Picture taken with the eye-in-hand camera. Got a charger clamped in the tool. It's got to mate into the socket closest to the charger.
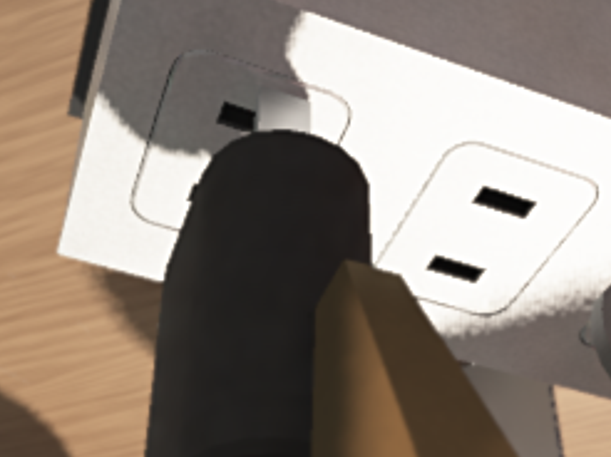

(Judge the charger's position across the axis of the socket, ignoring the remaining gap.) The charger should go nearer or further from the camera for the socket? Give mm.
Further, 3.9 mm.
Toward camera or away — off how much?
3.9 mm toward the camera.
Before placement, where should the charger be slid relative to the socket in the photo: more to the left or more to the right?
It should be slid more to the left.
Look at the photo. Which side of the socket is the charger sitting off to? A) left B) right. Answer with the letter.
B
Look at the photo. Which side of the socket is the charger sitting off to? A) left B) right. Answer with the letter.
B
